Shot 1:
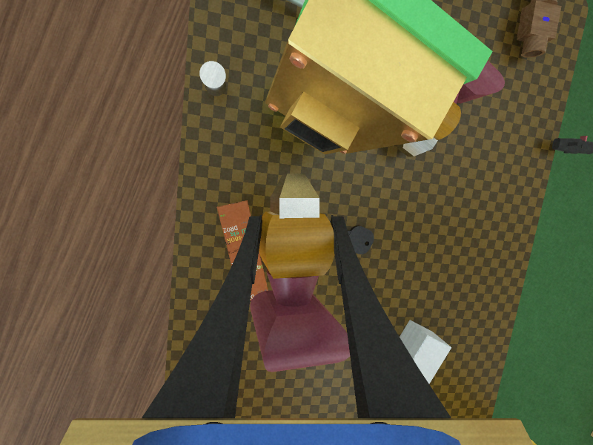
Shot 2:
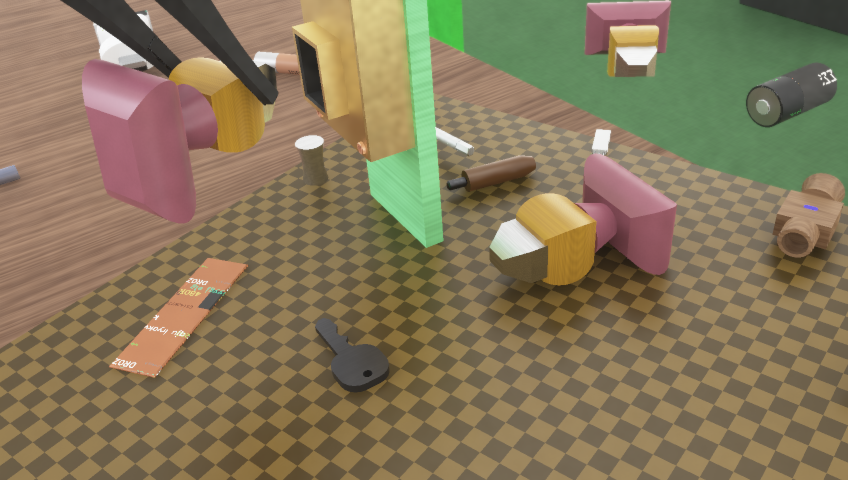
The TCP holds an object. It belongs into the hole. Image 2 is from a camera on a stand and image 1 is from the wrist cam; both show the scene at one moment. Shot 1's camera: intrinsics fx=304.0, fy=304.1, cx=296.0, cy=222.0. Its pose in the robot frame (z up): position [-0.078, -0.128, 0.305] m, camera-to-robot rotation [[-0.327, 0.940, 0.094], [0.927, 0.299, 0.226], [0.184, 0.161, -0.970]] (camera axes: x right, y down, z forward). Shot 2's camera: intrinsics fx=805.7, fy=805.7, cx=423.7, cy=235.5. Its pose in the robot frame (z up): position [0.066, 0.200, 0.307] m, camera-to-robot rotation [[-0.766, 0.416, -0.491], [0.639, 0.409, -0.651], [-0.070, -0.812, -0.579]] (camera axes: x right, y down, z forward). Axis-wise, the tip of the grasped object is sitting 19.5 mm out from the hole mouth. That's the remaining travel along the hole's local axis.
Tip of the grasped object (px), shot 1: (293, 174)
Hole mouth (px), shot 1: (310, 137)
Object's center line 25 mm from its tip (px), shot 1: (293, 227)
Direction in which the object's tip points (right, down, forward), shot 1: [0.00, -1.00, -0.10]
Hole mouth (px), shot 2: (310, 73)
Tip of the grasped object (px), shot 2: (269, 78)
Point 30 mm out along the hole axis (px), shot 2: (247, 91)
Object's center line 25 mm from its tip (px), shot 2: (229, 98)
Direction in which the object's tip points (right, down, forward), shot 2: [0.52, -0.47, 0.71]
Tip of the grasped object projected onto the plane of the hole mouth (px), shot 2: (309, 67)
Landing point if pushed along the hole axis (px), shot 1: (313, 137)
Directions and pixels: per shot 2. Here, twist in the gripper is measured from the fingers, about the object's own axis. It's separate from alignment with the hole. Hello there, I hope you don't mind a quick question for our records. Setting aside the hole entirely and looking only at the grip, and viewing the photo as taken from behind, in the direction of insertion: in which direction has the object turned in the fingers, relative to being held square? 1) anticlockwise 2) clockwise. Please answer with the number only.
2
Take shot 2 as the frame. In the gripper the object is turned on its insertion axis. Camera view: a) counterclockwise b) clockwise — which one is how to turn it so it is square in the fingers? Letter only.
a
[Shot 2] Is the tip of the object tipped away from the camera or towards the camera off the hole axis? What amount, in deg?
28° away
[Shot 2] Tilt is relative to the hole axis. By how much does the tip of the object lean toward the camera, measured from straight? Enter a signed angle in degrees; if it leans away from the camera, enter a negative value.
-28°
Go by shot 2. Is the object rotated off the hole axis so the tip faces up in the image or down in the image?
Up
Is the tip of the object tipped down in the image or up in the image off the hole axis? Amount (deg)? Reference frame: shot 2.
8° up
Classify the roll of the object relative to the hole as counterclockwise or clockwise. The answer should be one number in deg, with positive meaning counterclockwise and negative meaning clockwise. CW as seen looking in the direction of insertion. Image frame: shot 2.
-2
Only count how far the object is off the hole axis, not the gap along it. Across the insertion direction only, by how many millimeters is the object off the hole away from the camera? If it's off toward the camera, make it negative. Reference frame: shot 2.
-1.8 mm
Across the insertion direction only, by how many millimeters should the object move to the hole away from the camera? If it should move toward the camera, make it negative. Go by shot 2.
+1.8 mm
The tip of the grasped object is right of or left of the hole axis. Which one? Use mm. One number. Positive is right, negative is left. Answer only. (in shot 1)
1.1
